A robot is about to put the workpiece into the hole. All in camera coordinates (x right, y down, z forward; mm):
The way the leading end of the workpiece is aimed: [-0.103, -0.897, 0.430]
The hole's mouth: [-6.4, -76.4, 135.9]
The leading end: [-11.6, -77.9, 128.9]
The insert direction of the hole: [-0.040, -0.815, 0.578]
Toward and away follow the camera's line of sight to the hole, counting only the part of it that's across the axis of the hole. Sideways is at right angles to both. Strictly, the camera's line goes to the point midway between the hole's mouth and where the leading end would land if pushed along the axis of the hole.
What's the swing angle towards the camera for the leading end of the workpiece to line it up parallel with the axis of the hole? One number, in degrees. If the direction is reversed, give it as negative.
-9
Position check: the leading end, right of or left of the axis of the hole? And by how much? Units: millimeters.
5.7 mm left
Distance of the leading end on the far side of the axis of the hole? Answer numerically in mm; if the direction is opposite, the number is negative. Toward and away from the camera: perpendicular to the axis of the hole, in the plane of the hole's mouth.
-6.3
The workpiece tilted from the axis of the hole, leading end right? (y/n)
no
